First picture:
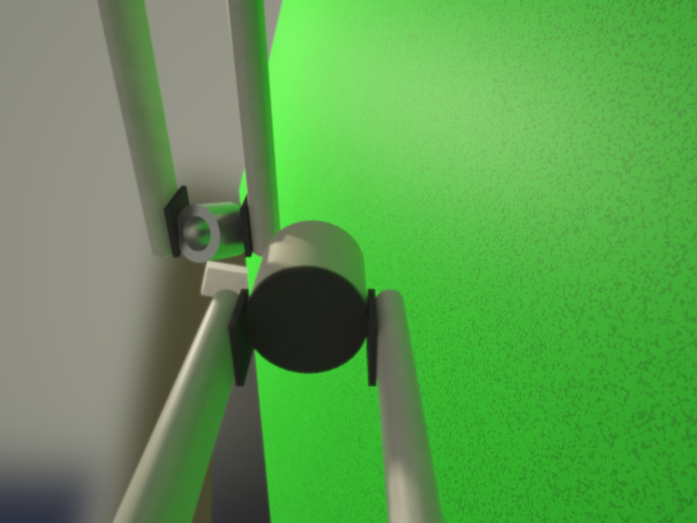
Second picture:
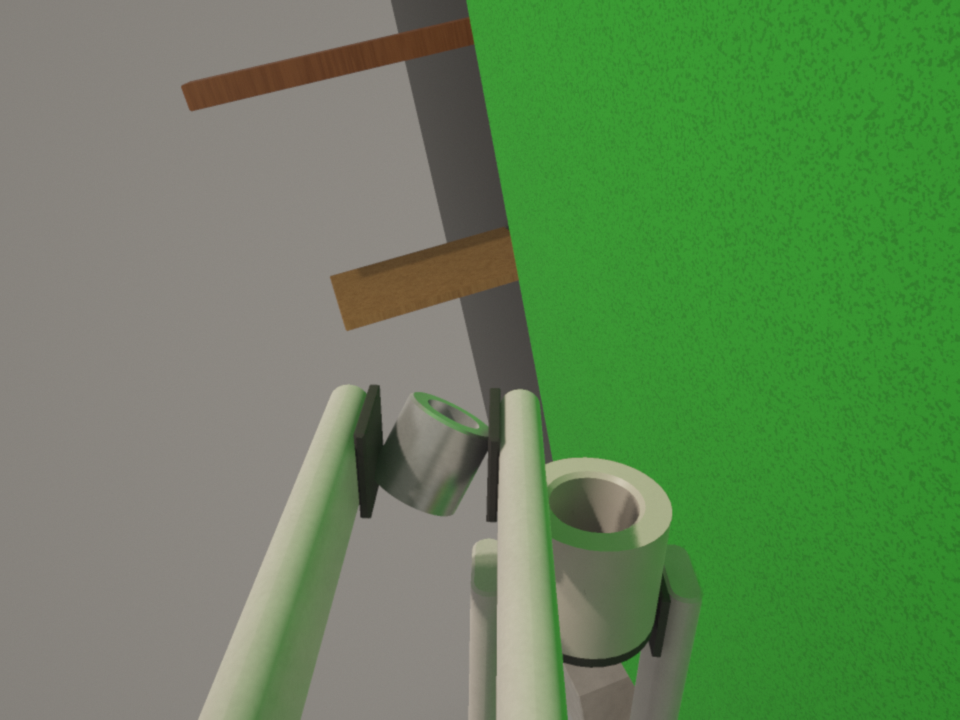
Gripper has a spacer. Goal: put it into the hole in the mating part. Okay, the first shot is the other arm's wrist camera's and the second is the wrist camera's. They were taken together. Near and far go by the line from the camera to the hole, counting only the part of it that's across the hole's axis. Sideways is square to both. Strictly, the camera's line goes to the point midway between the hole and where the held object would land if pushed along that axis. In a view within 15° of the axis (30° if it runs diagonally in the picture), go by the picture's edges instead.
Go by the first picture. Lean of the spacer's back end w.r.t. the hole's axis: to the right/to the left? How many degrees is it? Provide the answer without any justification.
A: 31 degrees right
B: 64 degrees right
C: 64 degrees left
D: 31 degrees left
A
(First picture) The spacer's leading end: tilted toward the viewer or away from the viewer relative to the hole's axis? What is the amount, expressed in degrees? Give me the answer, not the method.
toward, 6 degrees
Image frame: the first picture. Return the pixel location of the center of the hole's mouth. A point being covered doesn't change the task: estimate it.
[313, 267]
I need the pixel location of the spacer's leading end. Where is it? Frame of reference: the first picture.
[196, 233]
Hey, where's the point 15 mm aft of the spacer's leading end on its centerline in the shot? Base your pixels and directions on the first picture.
[229, 229]
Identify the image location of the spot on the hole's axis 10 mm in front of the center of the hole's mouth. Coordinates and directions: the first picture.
[315, 252]
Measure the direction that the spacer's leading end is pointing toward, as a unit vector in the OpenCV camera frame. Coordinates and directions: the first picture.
[-0.44, 0.14, -0.89]
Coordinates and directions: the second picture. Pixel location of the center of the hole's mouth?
[594, 500]
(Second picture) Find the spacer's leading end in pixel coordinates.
[413, 489]
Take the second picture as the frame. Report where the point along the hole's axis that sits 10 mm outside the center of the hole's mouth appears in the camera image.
[599, 458]
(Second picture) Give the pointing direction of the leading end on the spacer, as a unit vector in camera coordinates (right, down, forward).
[-0.46, 0.88, 0.12]
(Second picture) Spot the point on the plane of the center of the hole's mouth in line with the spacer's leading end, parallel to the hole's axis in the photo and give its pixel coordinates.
[414, 519]
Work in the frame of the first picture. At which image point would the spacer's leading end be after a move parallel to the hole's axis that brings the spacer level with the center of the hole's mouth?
[190, 243]
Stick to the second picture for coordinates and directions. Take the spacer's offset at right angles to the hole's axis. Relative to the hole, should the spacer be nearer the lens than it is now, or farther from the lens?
Farther
